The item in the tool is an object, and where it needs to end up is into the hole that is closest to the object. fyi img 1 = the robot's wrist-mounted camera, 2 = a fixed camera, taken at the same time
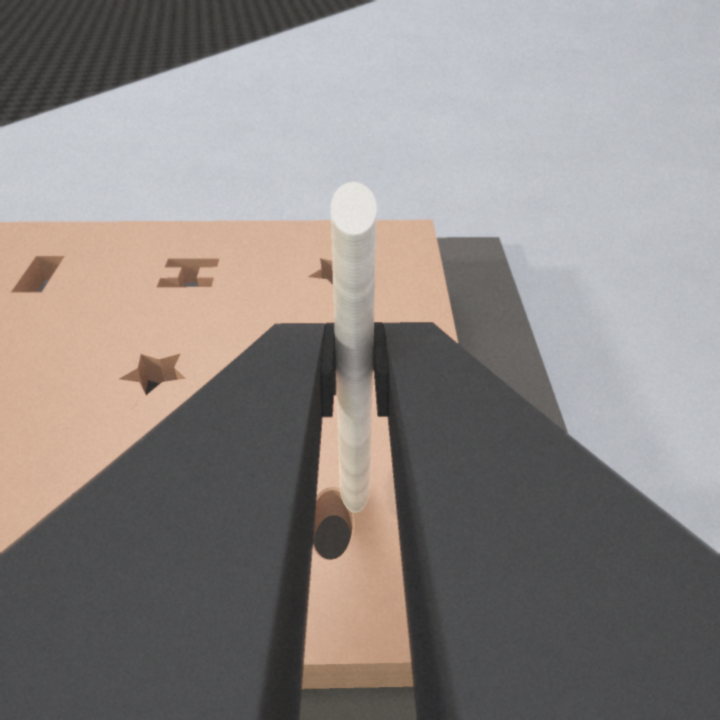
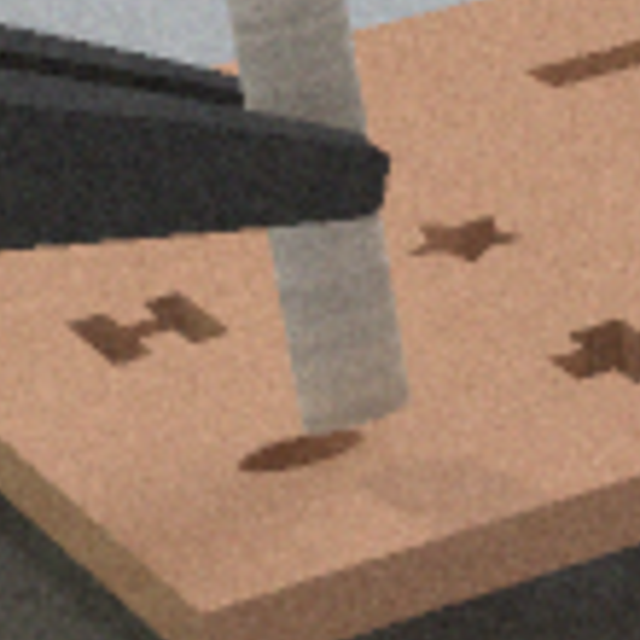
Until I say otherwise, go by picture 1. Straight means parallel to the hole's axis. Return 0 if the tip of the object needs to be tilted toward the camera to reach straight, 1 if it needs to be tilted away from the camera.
0

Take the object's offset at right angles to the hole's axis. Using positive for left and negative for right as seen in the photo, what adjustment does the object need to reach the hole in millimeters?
+4 mm

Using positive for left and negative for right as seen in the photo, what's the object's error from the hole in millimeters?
-4 mm

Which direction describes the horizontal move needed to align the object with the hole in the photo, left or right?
Left

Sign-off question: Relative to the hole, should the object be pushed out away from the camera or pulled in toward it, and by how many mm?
In toward the camera, 5 mm

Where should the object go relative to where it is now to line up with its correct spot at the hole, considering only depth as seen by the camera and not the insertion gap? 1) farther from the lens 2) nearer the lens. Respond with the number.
2
